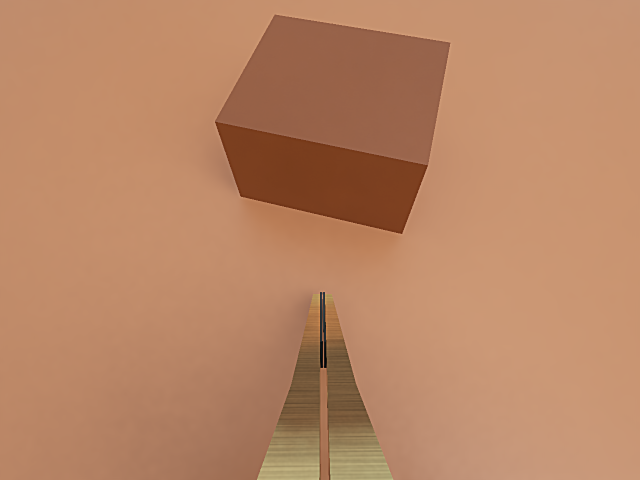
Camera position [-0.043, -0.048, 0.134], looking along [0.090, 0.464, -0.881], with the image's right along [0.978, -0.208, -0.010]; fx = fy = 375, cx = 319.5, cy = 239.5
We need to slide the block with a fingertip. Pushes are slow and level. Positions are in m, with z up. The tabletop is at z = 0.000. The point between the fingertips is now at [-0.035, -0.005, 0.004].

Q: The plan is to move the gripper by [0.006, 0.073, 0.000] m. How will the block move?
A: It slides, and turns clockwise by about 25° (seen from above).

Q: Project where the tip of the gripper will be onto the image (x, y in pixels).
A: [302, 148]

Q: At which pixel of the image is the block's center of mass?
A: [338, 124]

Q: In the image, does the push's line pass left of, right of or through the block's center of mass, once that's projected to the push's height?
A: Left of it
